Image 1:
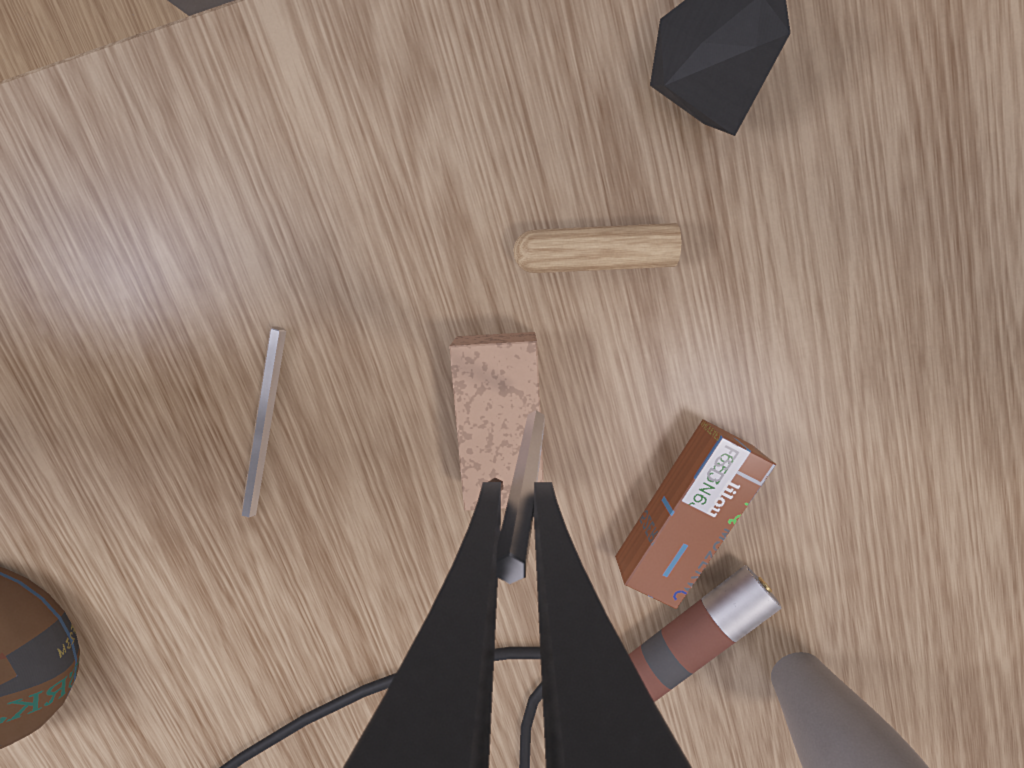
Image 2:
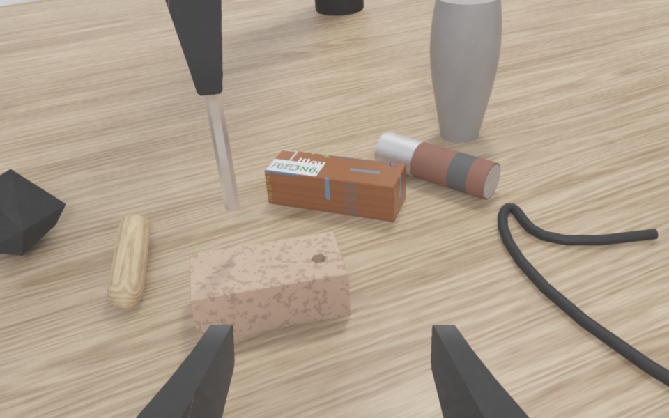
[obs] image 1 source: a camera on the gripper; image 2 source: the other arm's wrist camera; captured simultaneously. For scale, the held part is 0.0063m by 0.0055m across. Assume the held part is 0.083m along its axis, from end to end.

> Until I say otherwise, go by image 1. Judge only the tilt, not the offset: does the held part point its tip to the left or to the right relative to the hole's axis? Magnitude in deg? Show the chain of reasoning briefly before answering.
Tip at (536, 419)
50 mm back along its center line: (524, 485)
If it were straight, that would be at (543, 485)
The difference has a component of 19.3 px to the left
At about 4.31 px/mm, that's 19.3 / 4.31 = 4.5 mm
Its rear end leans asin(4.5 / 50) = 5° that way, so its tip points to the right
Answer: 5° right
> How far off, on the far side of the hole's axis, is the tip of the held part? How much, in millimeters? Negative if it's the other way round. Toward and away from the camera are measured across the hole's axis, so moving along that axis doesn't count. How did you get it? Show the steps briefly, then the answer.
Image 1: tip at (536, 419), hole at (495, 485)
Image 2: tip at (232, 207), hole at (318, 258)
Let g be the gap along the axis, d the offset away from image 1's camera, and s the offset to the right in image 1
s ≈ 13.9 mm
In image 1 it looks -22.3 mm out along the axis: 0.42 g + 0.9 d - 0.07 s = -22.3
In image 2 it looks 24.4 mm out along the axis: 0.79 g + 0.03 d + 0.61 s = 24.4
Solving: g = 21.4 mm, d = -33.7 mm
Answer: -33.7
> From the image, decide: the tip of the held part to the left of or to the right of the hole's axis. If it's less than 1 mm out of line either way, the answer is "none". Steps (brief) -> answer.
Tip at (536, 419), hole at (495, 485)
Gap along the axis ≈ 21.4 mm
Pushed straight in, it lands at (534, 401)
Its miss has a component of 37.3 px to the right
Scale that way ≈ 2.68 px/mm
Offset = 37.3 / 2.68 = 13.9 mm
Answer: Right
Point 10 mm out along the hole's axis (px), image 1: (494, 497)
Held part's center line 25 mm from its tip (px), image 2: (223, 158)
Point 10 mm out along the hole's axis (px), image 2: (317, 239)
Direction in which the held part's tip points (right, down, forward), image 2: [0.04, 0.78, 0.62]
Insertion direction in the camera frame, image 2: [0.05, 0.83, 0.55]
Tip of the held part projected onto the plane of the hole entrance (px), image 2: (239, 248)
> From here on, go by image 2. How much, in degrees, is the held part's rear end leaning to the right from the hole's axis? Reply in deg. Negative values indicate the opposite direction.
0
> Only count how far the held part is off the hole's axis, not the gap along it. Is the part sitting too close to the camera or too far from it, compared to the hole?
Too far
